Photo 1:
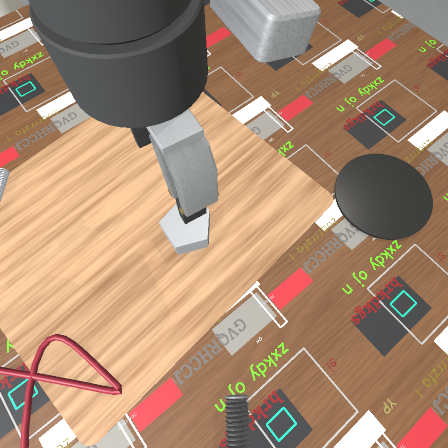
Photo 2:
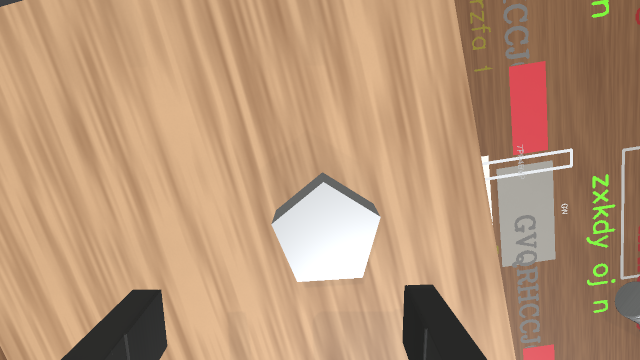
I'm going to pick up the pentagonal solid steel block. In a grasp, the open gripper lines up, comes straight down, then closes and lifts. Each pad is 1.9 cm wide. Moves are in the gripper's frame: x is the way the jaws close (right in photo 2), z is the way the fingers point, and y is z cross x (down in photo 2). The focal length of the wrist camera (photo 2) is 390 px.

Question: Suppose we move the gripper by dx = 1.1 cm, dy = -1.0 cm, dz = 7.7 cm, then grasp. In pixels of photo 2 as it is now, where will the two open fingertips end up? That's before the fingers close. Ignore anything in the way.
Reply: [244, 210] and [391, 208]

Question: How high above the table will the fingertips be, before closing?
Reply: 1.3 cm

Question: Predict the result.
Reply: It's held firmly, and lifts cleanly.
